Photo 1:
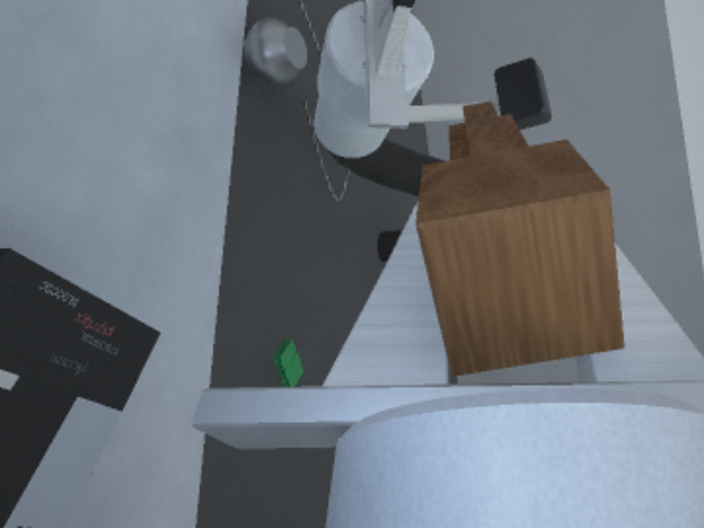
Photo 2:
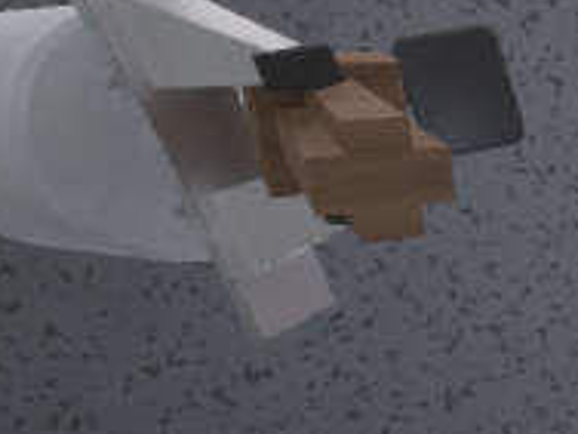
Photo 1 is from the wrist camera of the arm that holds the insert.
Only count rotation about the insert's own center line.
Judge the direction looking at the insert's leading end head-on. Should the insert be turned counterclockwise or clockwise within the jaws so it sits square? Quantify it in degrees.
10.5° counterclockwise
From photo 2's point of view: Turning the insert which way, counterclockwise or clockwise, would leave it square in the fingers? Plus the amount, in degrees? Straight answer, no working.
10.5° counterclockwise
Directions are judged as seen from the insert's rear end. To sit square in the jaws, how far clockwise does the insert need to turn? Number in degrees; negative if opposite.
10.5
